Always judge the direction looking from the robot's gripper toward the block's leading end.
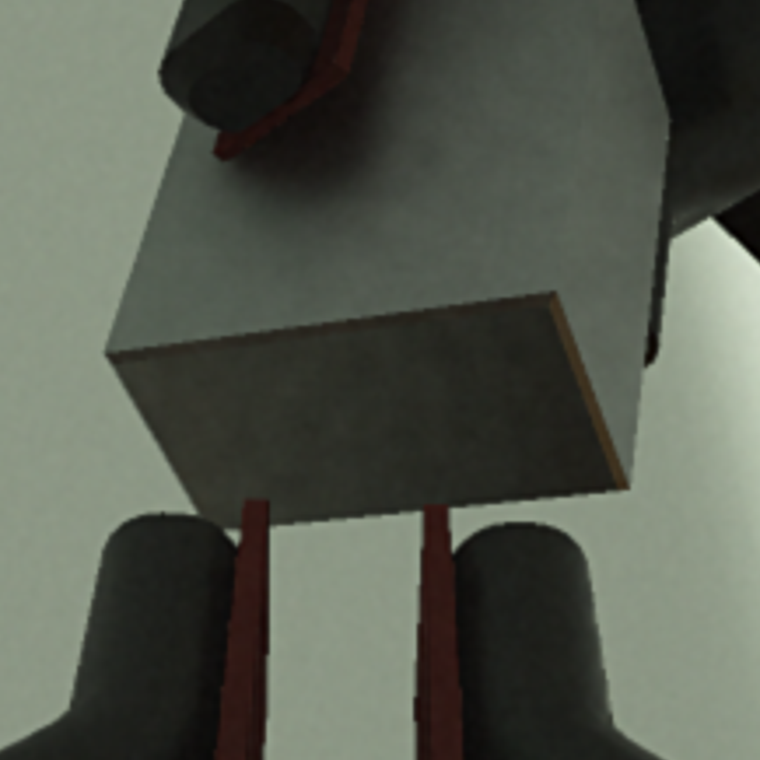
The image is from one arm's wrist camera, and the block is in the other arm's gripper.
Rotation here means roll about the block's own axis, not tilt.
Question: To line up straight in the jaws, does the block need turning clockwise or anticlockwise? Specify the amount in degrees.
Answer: 26 degrees clockwise

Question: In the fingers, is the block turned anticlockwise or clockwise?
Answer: Anticlockwise
